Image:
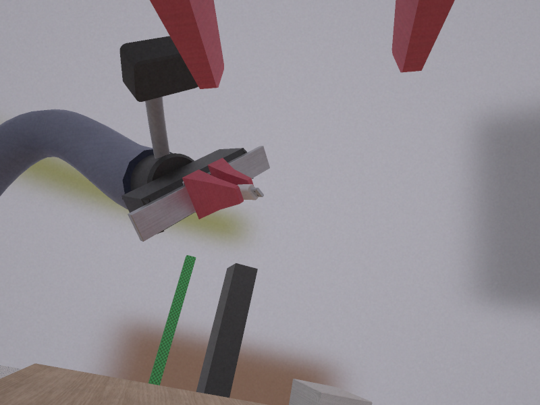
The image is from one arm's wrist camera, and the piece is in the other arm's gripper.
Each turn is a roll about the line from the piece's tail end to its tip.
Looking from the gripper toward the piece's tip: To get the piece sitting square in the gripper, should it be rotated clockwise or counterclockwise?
Counterclockwise
